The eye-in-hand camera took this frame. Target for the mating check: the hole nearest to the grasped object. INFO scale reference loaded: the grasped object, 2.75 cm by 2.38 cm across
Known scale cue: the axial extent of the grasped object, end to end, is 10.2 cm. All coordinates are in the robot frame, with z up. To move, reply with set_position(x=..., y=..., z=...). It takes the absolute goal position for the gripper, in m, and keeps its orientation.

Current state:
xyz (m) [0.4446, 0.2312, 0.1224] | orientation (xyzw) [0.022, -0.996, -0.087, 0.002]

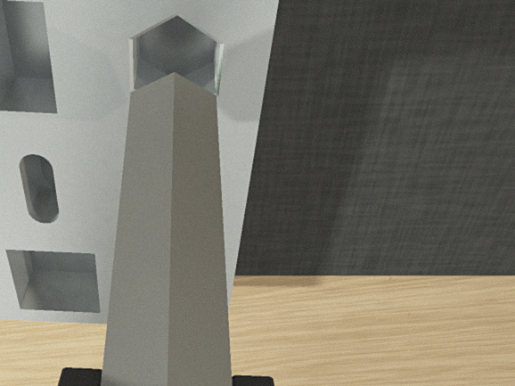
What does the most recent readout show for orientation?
[0.022, -0.996, -0.087, 0.002]
